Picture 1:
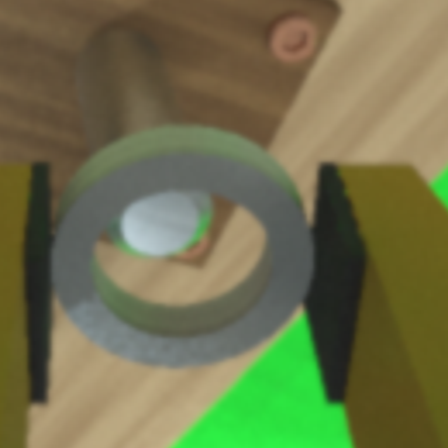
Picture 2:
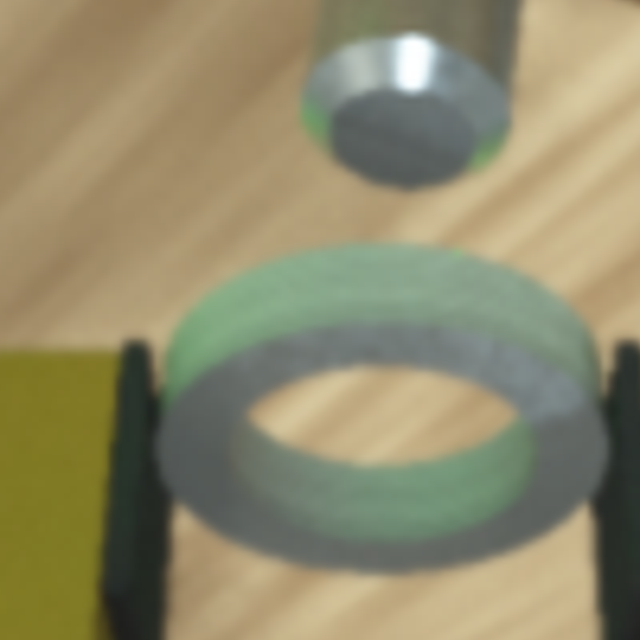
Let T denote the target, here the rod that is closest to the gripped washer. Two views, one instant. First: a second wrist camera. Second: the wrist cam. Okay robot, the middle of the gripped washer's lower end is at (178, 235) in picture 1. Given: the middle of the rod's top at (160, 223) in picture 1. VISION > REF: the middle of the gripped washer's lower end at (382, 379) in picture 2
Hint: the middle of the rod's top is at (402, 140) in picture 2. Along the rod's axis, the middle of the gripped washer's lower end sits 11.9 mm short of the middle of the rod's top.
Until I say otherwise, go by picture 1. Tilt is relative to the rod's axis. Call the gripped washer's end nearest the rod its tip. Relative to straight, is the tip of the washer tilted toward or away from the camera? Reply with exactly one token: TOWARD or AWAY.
AWAY

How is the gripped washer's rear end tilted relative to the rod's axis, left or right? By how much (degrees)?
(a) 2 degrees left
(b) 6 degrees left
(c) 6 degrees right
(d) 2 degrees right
b

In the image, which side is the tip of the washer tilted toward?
Right

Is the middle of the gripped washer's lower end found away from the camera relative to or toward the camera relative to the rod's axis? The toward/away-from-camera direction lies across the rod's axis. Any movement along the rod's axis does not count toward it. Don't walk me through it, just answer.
Toward

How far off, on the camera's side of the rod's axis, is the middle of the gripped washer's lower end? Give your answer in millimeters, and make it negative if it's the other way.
6.5

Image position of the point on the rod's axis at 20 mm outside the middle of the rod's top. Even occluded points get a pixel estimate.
(192, 341)

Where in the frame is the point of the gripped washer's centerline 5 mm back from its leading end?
(181, 265)

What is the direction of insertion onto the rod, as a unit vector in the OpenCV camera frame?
[-0.11, -0.58, 0.81]

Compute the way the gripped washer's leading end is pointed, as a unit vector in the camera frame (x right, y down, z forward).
[0.00, -0.57, 0.82]

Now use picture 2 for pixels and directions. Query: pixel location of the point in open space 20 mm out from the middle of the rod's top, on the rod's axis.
(361, 427)

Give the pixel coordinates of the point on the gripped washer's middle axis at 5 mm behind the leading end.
(382, 454)

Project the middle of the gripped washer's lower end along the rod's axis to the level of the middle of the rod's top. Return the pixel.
(404, 218)

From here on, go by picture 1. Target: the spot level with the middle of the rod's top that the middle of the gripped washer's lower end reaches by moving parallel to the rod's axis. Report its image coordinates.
(160, 171)

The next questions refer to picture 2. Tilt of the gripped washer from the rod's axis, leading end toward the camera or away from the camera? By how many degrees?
0 degrees

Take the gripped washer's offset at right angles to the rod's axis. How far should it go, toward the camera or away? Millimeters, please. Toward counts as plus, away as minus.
+6.6 mm
